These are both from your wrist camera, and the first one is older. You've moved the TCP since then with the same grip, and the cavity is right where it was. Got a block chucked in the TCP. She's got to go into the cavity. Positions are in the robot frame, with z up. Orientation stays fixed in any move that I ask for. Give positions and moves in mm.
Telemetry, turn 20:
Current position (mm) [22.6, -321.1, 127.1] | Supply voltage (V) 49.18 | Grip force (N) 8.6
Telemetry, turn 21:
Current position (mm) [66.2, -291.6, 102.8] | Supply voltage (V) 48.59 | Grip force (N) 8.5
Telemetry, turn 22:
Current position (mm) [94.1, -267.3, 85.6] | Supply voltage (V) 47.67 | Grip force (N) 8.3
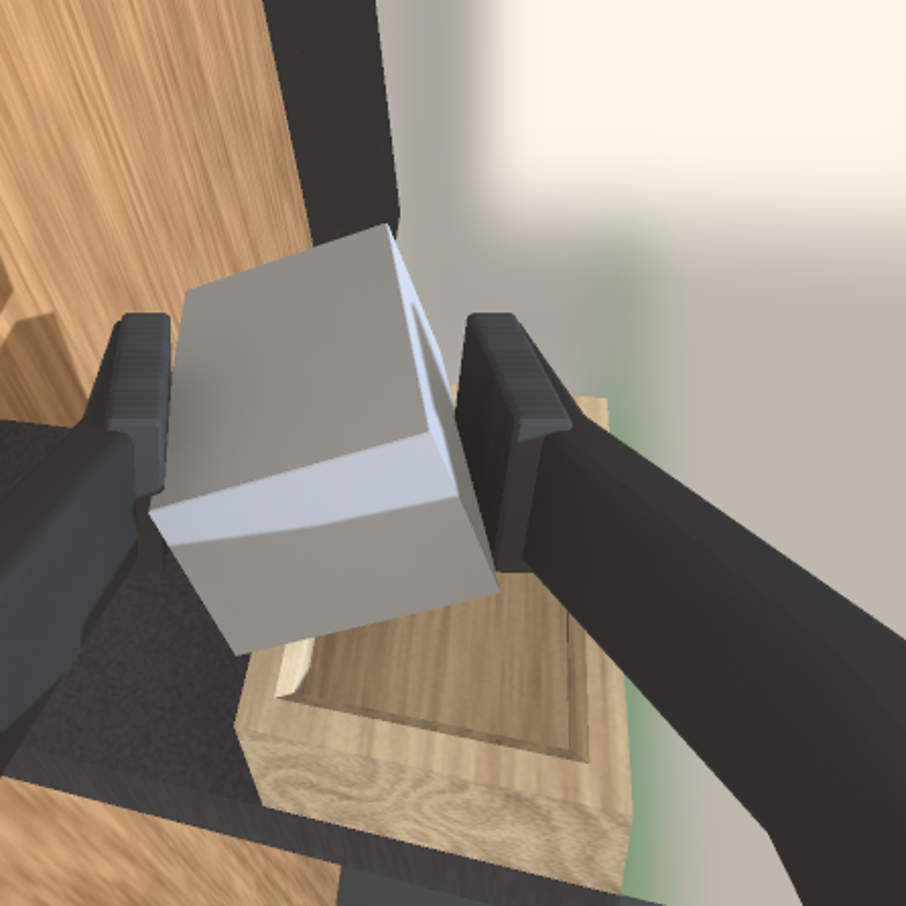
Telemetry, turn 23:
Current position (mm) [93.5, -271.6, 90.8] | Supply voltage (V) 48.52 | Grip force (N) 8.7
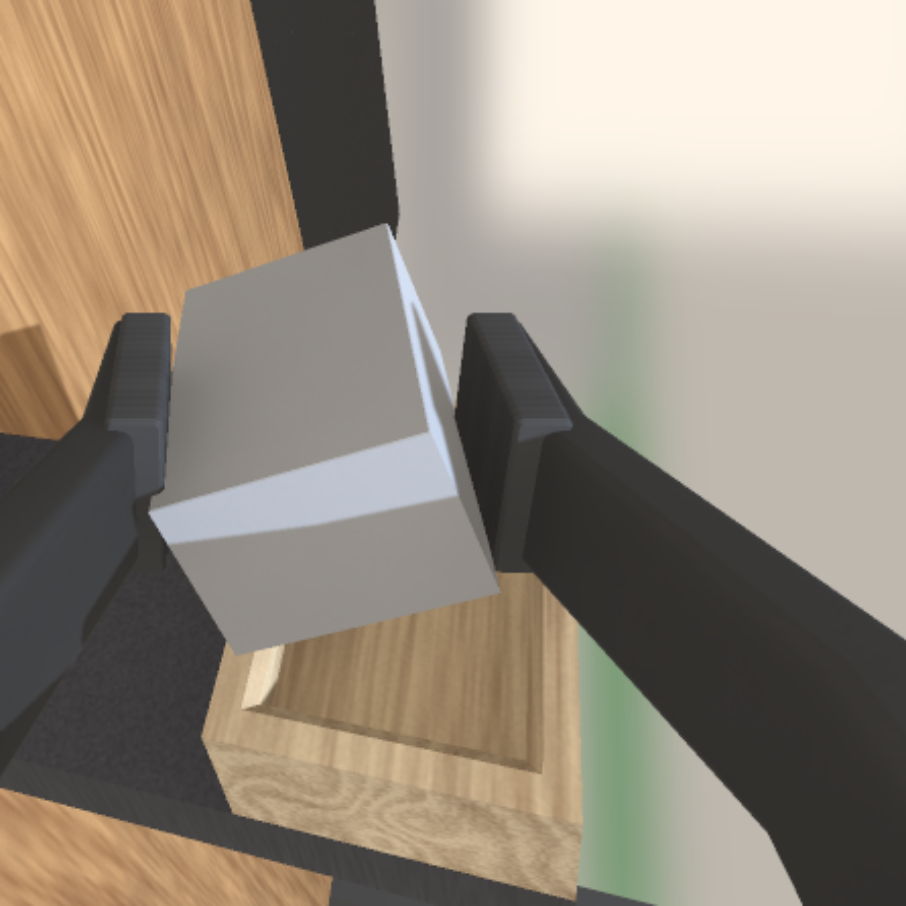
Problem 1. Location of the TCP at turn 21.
[66.2, -291.6, 102.8]
